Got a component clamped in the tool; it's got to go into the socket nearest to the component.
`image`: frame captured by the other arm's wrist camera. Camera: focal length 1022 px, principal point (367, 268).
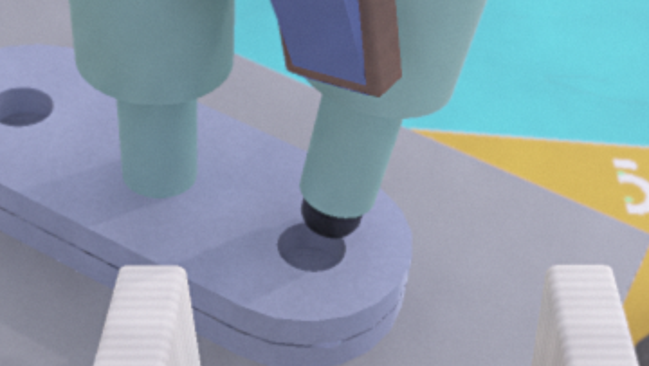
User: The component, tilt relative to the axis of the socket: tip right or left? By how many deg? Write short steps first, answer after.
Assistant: Tip at (329, 220)
10 mm back along its center line: (346, 161)
If it were straight, that would be at (336, 162)
The difference has a component of 10.0 px right
At about 8.06 px/mm, that's 10.0 / 8.06 = 1.2 mm
Its rear end leans asin(1.2 / 10) = 7° that way, so its tip points left
Answer: left, 7°
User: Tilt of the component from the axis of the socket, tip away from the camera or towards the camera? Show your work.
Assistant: If it were straight, the component would be seen about 46° from end-on
It's seen about 49° from end-on
Its rear end leans 49 - 46 = 3° away from the camera, so its tip points towards the camera
Answer: towards
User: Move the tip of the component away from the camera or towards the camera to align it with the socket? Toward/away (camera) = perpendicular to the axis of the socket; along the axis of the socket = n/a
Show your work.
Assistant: Tip at (329, 220), socket at (311, 246)
Gap along the axis ≈ 1.8 mm
Pushed straight in, it lands at (327, 230)
Its miss has a component of 18.4 px away from the camera
Scale that way ≈ 5.39 px/mm
Offset = 18.4 / 5.39 = 3.4 mm
Answer: towards
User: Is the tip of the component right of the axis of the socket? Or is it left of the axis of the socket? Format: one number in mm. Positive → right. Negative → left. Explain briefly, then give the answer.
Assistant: Tip at (329, 220), socket at (311, 246)
Gap along the axis ≈ 1.8 mm
Pushed straight in, it lands at (327, 230)
Its miss has a component of 14.0 px right
Scale that way ≈ 7.64 px/mm
Offset = 14.0 / 7.64 = 1.8 mm
Answer: 1.8
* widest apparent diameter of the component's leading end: 53 px
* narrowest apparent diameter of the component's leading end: 34 px
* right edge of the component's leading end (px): (354, 225)
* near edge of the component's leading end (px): (327, 237)
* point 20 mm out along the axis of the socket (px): (325, 125)
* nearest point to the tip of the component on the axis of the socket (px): (312, 236)
